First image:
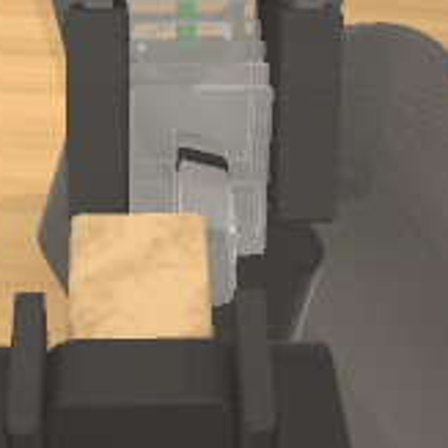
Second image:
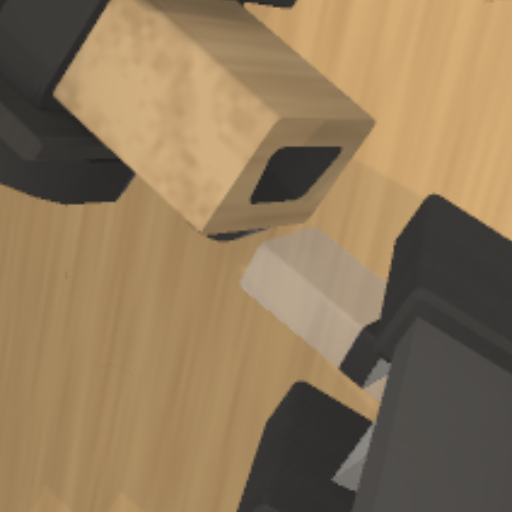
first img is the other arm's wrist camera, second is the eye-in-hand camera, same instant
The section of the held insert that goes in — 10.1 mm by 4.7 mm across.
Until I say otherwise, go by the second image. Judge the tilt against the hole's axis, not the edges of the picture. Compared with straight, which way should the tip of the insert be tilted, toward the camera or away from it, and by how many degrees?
Away from the camera, 4°
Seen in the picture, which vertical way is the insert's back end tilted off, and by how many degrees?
Up, 3°
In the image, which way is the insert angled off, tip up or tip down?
Tip down
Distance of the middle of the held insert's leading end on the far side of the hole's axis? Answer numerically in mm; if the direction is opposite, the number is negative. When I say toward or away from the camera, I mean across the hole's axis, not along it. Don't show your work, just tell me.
2.3
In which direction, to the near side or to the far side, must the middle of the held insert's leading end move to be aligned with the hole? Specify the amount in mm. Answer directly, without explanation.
2.3 mm to the near side
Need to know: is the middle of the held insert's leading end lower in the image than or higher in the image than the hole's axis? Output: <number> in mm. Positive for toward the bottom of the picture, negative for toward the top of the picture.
5.8
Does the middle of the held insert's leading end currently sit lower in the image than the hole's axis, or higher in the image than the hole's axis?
Lower
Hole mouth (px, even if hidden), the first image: [139, 289]
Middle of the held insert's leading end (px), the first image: [209, 268]
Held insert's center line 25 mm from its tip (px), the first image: [194, 129]
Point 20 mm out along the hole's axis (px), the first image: [137, 156]
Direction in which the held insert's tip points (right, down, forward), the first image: [0.01, 0.60, -0.80]
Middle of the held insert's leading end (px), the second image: [274, 256]
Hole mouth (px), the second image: [293, 174]
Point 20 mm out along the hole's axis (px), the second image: [479, 339]
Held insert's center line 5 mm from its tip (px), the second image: [321, 295]
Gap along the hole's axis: 2.7 mm
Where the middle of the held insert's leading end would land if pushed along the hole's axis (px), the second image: [251, 234]
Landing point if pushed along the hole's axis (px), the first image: [210, 287]
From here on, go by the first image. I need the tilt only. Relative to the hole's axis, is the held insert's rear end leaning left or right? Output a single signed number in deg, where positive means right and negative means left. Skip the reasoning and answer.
-1
